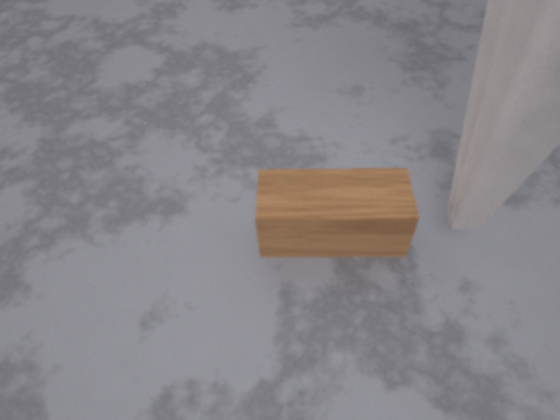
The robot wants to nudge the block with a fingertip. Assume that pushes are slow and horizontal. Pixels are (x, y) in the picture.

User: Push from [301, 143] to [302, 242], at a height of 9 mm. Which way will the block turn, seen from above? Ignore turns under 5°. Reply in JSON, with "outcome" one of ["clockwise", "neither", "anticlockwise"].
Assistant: {"outcome": "anticlockwise"}
